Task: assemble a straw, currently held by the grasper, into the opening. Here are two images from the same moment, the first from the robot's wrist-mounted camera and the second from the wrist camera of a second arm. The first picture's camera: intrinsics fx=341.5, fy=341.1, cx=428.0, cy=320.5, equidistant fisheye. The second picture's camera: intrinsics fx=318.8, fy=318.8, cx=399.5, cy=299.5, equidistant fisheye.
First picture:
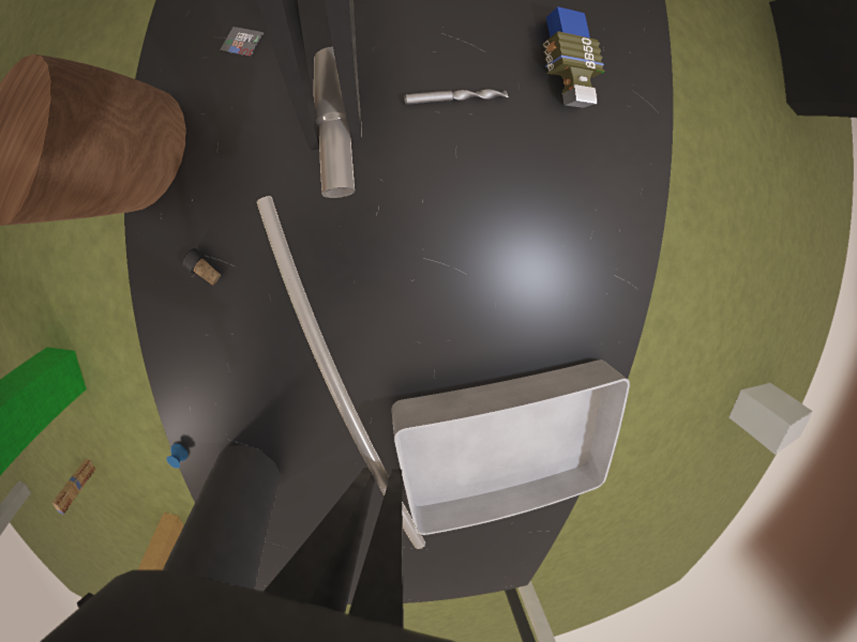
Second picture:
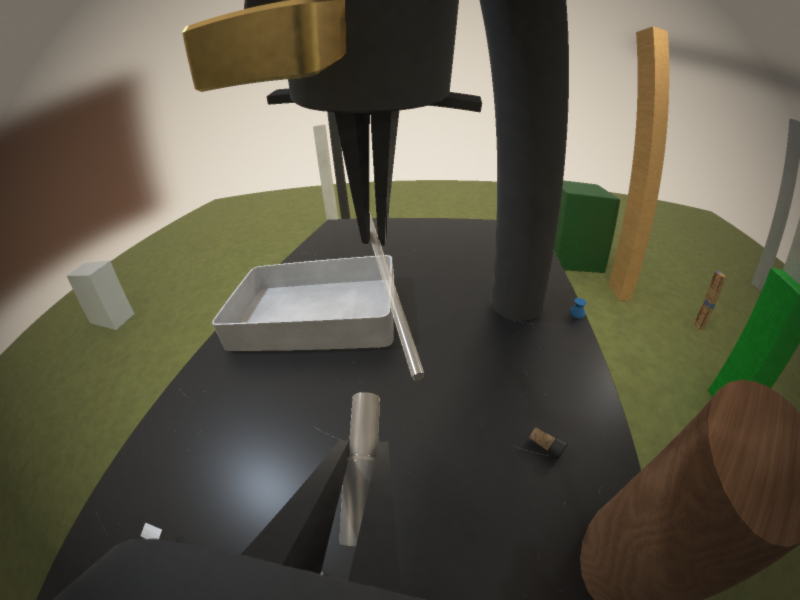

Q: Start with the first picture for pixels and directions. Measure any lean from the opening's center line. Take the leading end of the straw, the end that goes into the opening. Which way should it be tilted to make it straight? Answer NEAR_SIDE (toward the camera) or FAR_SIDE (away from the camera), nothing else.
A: FAR_SIDE
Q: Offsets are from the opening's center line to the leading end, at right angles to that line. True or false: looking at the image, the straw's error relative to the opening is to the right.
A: False
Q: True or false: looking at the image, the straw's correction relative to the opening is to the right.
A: True
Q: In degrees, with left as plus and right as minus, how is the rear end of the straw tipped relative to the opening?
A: -14.3°
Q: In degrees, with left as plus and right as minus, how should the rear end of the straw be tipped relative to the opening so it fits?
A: +14.3°
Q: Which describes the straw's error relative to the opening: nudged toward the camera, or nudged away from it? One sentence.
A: It's nudged toward the camera.
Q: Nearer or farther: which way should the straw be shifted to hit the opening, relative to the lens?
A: Farther
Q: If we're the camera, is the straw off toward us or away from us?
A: toward us
